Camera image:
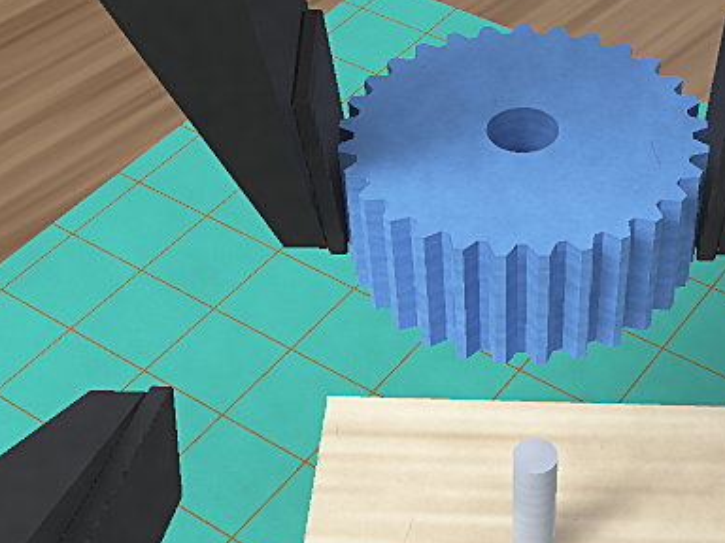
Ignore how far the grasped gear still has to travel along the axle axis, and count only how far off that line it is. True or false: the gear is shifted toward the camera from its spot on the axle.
False

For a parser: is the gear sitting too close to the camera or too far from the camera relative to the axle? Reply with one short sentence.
It is too far from the camera.

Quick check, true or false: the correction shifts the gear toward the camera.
True

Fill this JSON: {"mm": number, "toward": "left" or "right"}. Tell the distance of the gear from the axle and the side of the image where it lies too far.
{"mm": 2.2, "toward": "left"}

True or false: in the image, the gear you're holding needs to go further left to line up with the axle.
False
